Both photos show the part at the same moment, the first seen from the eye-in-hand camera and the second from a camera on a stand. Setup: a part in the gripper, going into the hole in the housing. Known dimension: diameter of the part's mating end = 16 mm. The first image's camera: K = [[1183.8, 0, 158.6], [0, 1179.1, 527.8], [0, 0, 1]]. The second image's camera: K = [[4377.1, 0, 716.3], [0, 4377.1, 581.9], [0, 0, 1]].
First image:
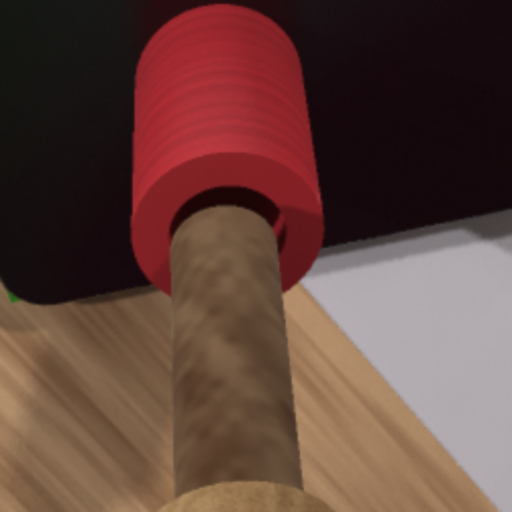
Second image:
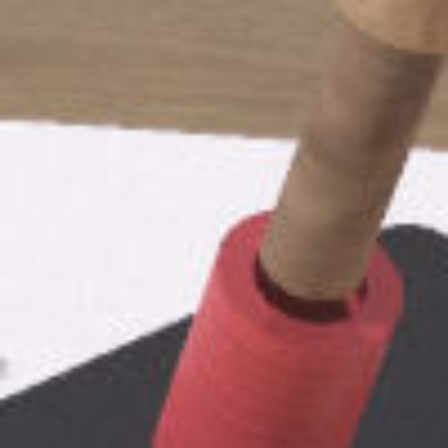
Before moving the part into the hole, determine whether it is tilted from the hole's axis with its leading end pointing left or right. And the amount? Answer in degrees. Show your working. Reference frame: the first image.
Leading end at [223, 244]
50 mm back along its center line: [238, 493]
If it were straight, that would be at [237, 492]
The difference has a component of 1.3 px right
At about 8.09 px/mm, that's 1.3 / 8.09 = 0.2 mm
Its rear end leans asin(0.2 / 50) = 0° that way
Final answer: 0°
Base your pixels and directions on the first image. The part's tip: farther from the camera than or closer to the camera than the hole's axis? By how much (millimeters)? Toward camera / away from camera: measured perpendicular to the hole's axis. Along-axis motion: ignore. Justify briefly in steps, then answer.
The first image: leading end at [223, 244], hole at [227, 236]
The second image: leading end at [309, 267], hole at [310, 279]
Let g be the gap along the axis, d the offset away from the first image's camera, and s the offset to the right in the first image
s ≈ -0.7 mm
In the first image it looks 1.2 mm out along the axis: 0.6 g + 0.8 d = 1.2
In the second image it looks 1.6 mm out along the axis: 0.71 g - 0.5 d + 0.5 s = 1.6
Solving: g = 2.5 mm, d = -0.4 mm
Final answer: 0.4 mm closer
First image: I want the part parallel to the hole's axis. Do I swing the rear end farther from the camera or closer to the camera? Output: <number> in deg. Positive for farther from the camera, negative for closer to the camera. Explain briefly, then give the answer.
Leading end at [223, 244]
50 mm back along its center line: [238, 493]
If it were straight, that would be at [237, 492]
The difference has a component of 0.4 px farther from the camera
At about 5.3 px/mm, that's 0.4 / 5.3 = 0.1 mm
Its rear end leans asin(0.1 / 50) = 0° that way
Final answer: 0
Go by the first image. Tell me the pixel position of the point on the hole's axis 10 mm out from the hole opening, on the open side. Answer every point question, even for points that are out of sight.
[230, 277]
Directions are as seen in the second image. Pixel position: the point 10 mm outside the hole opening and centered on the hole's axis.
[326, 235]
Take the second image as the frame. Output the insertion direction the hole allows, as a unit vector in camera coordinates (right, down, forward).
[-0.31, 0.61, 0.73]
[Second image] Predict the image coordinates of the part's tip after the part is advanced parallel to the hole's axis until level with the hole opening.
[305, 278]
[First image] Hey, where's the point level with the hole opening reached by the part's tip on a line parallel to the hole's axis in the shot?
[222, 234]
